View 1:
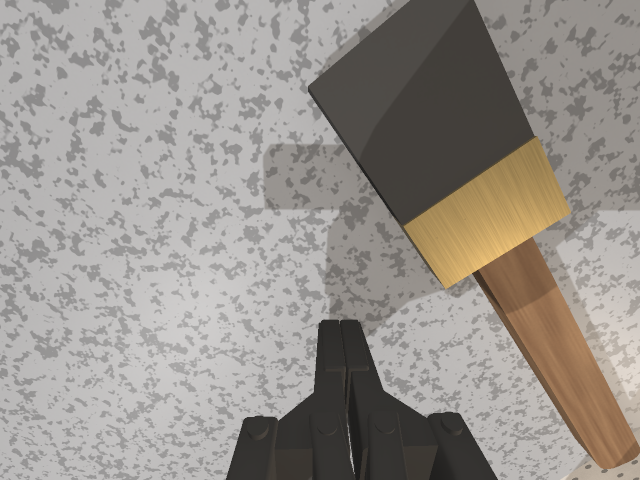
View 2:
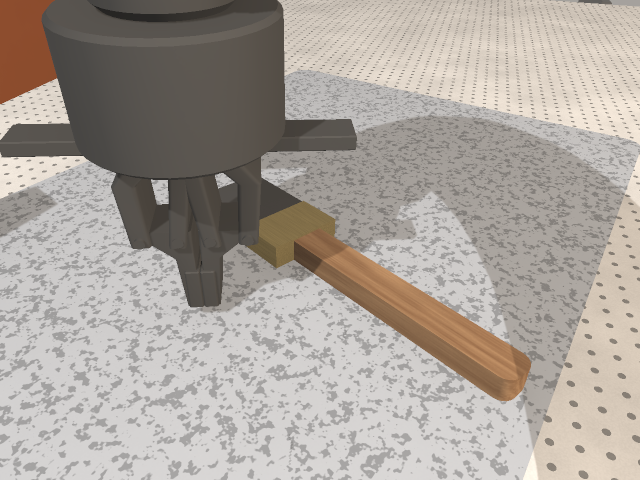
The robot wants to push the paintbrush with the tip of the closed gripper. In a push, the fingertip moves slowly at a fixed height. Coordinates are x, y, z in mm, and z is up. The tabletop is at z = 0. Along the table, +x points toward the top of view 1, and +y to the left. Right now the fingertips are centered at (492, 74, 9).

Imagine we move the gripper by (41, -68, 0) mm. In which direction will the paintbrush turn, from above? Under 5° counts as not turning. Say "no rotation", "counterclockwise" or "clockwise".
clockwise

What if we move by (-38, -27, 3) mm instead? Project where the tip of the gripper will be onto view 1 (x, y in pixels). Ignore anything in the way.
(404, 427)
